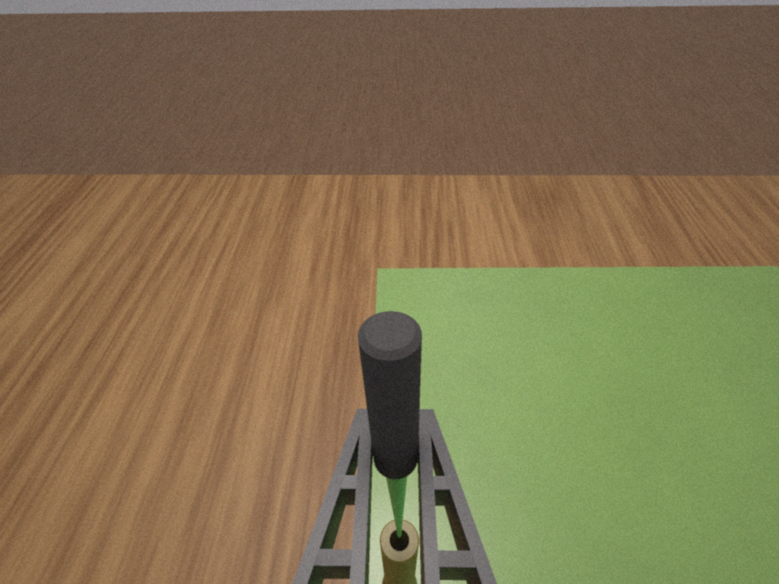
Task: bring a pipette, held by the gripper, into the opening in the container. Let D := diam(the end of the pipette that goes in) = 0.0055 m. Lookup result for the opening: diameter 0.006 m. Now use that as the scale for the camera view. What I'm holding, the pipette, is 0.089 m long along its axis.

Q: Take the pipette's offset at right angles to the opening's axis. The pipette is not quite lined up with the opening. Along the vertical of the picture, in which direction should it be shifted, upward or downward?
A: Upward
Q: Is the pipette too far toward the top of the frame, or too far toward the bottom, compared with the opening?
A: Too far toward the bottom
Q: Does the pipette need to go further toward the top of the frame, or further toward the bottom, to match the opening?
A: Further toward the top
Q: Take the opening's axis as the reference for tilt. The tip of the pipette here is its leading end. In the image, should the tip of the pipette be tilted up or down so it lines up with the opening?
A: up
